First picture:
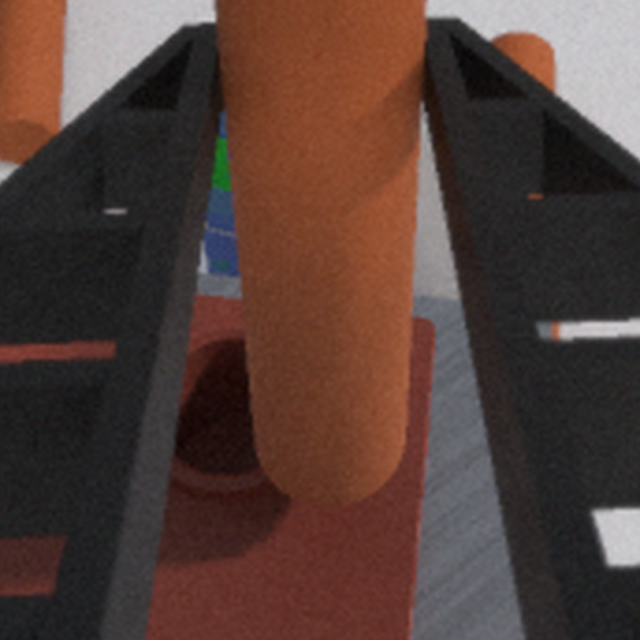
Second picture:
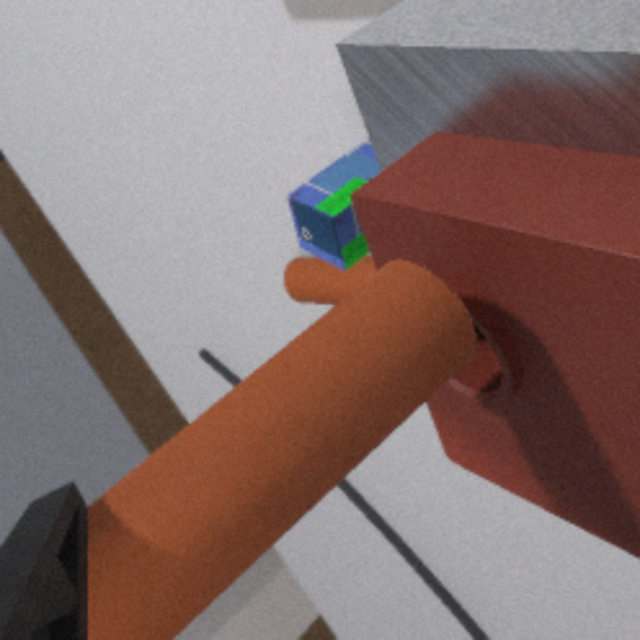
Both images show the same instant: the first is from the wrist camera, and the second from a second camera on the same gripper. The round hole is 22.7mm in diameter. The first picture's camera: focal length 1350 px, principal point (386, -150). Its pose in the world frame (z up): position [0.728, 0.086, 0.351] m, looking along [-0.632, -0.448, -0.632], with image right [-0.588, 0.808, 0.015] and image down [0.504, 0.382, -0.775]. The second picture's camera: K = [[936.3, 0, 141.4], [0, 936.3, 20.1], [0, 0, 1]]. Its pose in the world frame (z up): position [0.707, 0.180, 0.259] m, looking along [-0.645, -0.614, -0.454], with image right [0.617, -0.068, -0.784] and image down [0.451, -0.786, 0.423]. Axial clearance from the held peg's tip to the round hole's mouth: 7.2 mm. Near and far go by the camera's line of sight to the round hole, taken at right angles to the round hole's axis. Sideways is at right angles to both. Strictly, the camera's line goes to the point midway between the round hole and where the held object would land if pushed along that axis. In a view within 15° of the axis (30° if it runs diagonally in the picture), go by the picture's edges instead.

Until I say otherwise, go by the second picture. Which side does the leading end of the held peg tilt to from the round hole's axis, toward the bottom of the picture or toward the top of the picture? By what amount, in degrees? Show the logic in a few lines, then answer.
Leading end at (431, 306)
50 mm back along its center line: (240, 474)
If it were straight, that would be at (240, 474)
The difference has a component of 0.0 px toward the bottom of the picture
At about 6.51 px/mm, that's 0.0 / 6.51 = 0.0 mm
Its rear end leans asin(0.0 / 50) = 0° that way
Answer: 0°
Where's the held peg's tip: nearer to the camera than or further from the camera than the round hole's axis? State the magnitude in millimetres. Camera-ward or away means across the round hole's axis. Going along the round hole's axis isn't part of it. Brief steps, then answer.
The second picture: leading end at (431, 306), round hole at (451, 346)
The first picture: leading end at (330, 435), round hole at (230, 400)
Let g be the gap along the axis, d the offset away from the second picture's camera, and s the offset downward in the second picture
s ≈ -7.7 mm
In the second picture it looks -2.5 mm out along the axis: 0.86 g + 0.51 d + 0.01 s = -2.5
In the first picture it looks -7.1 mm out along the axis: 0.49 g + 0.8 d - 0.36 s = -7.1
Solving: g = 7.1 mm, d = -16.7 mm
Answer: Nearer, 16.7 mm
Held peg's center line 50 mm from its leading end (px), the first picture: (326, 232)
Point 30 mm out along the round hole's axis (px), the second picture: (351, 437)
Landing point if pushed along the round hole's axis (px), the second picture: (455, 285)
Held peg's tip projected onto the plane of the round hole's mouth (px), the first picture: (331, 459)
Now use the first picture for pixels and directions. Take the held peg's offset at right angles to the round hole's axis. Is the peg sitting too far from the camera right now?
No
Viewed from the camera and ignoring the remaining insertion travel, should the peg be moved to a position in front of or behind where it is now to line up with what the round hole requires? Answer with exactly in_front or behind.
behind
